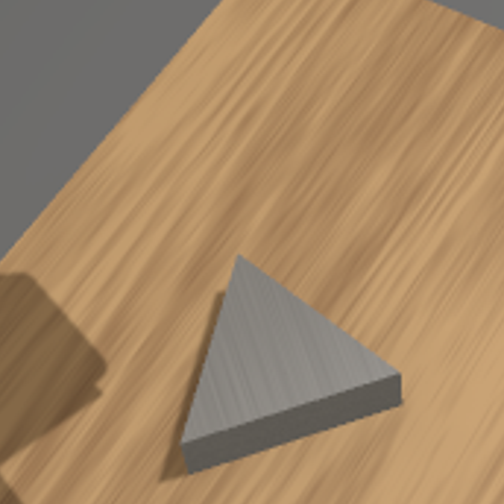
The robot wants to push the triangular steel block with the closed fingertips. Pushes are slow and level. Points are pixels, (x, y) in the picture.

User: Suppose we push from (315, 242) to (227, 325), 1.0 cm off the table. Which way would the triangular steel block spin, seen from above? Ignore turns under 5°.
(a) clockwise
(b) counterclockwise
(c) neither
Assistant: b
